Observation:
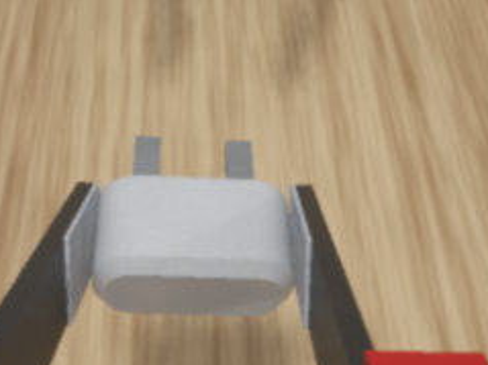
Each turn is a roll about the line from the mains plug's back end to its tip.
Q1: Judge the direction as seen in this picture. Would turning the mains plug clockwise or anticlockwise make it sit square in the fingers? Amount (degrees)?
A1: 5.3° anticlockwise
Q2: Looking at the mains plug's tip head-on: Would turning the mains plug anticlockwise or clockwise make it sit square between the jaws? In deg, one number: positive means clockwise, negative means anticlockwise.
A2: 5.3
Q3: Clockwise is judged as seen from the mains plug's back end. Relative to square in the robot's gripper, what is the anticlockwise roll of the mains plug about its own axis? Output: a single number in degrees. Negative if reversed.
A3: -5.3
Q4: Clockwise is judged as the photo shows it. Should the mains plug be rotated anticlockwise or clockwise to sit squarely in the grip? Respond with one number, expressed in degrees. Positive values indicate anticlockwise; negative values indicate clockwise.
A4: 5.3
